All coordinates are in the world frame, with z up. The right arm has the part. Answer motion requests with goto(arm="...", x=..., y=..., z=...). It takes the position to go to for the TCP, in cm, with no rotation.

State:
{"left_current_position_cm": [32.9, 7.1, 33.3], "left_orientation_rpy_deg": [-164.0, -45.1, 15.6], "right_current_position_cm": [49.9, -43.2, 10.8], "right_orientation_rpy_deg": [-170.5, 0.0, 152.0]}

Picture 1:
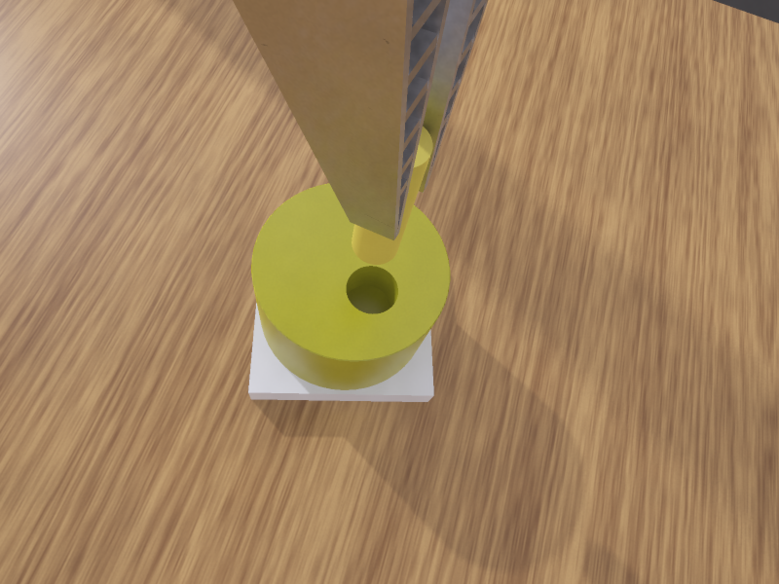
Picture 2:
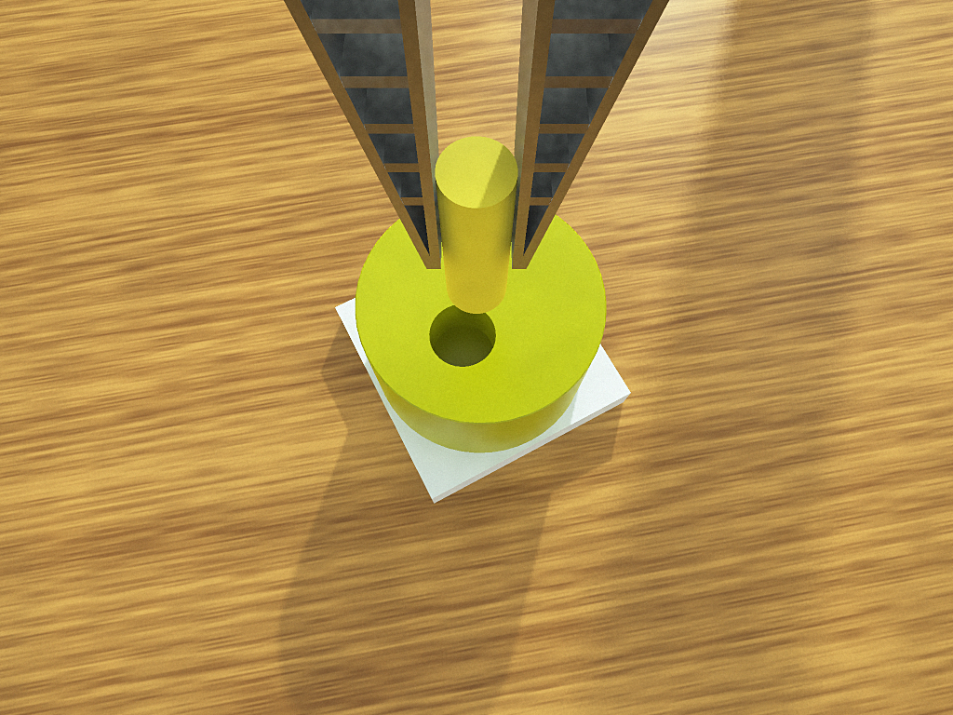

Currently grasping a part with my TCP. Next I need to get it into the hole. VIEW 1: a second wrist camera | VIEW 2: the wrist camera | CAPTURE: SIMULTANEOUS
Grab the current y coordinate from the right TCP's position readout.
-43.2

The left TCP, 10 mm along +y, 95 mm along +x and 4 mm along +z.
goto(arm="left", x=42.4, y=8.1, z=33.7)
